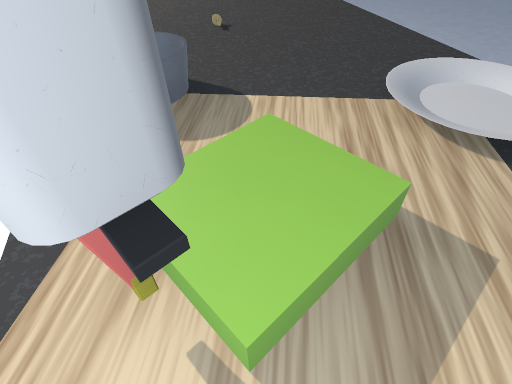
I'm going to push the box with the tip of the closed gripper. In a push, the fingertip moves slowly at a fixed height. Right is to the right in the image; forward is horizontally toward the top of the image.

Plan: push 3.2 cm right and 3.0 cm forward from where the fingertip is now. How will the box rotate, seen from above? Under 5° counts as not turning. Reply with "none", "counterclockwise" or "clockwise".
none
